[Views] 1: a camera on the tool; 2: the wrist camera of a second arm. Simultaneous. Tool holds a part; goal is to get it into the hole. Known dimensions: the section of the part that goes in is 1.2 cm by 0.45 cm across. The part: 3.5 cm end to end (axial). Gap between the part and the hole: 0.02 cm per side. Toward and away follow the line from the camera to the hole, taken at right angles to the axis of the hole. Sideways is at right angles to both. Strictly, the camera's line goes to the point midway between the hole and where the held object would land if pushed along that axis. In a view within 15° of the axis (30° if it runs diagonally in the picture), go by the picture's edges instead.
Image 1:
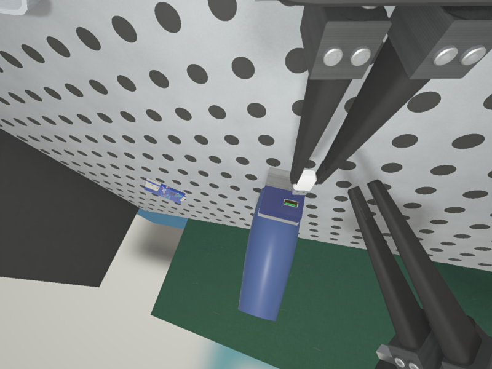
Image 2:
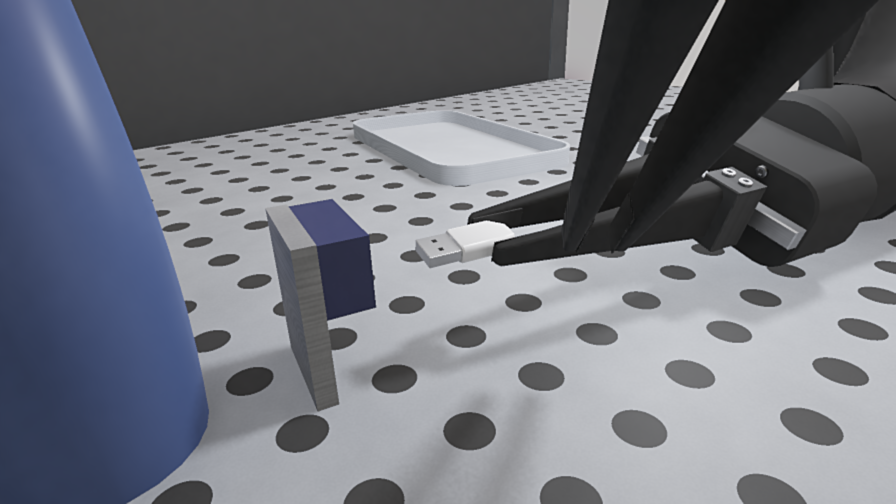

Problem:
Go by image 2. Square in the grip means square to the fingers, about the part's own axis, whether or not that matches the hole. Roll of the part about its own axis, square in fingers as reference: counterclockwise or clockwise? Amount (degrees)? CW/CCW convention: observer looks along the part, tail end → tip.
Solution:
3° clockwise

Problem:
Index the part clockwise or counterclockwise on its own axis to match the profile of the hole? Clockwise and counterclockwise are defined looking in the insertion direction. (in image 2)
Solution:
Clockwise

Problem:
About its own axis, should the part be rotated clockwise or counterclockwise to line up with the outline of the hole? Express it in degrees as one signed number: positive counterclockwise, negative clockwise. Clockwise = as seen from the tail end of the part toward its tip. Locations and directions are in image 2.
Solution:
-12

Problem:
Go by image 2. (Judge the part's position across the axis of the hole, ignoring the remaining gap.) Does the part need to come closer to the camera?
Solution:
No.

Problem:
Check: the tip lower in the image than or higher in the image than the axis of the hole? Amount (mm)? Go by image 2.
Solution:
3.6 mm lower

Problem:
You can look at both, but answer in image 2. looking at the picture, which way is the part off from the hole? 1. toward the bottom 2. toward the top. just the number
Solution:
1
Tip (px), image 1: [298, 192]
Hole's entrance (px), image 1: [290, 203]
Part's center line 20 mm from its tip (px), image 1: [304, 182]
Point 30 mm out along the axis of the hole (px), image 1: [297, 189]
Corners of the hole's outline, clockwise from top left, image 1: [284, 199], [297, 202], [296, 207], [283, 203]
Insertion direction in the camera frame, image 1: [0.01, 0.44, 0.90]
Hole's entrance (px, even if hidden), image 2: [360, 257]
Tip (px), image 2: [422, 254]
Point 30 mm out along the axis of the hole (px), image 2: [442, 238]
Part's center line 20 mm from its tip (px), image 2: [473, 241]
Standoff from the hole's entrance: 20.7 mm
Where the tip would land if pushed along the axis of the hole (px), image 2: [363, 267]
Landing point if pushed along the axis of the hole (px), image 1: [294, 201]
